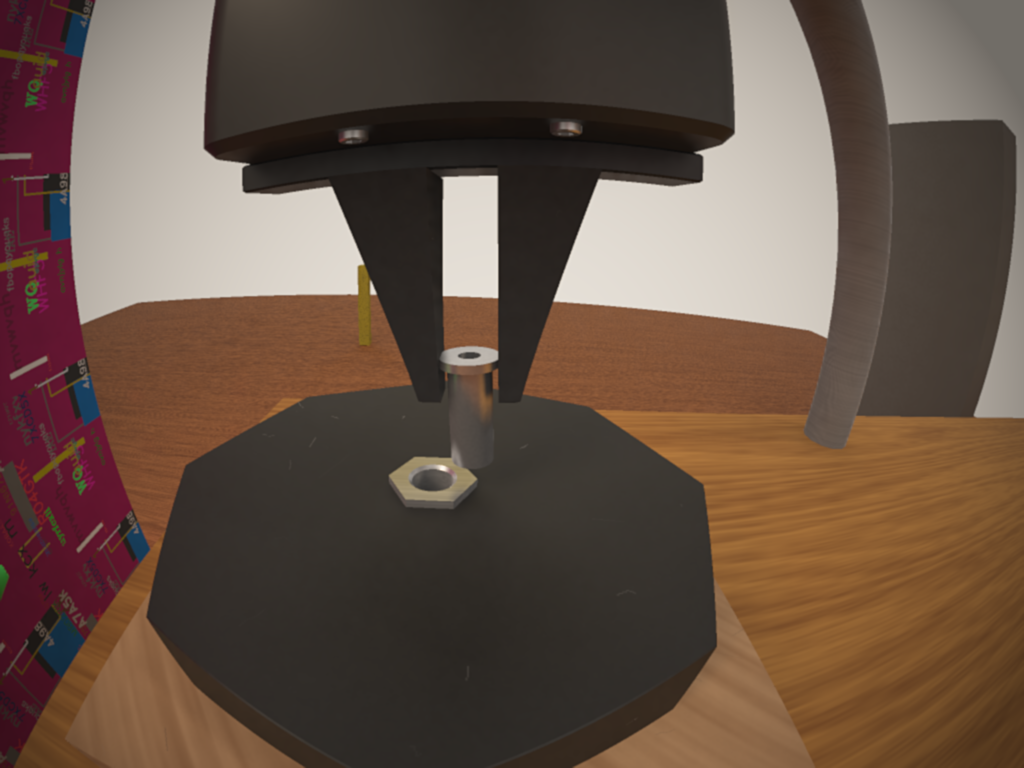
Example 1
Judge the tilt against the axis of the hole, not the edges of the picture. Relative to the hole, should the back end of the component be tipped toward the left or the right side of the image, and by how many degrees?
Toward the right side, 4 degrees

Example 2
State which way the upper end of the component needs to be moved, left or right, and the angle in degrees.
Right, 4 degrees

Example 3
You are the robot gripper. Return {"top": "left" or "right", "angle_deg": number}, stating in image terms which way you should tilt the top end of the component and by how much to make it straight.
{"top": "right", "angle_deg": 4}

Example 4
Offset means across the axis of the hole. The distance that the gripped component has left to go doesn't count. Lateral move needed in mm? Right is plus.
-9.7 mm

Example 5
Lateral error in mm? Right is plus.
9.7 mm
